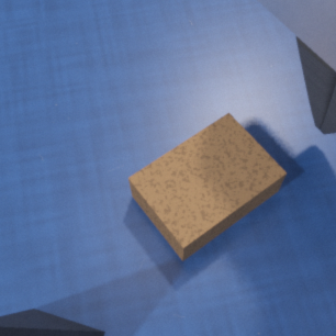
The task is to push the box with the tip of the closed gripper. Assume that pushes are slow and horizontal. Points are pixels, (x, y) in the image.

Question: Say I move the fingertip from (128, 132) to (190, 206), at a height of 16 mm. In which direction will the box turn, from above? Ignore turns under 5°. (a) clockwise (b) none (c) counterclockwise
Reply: c
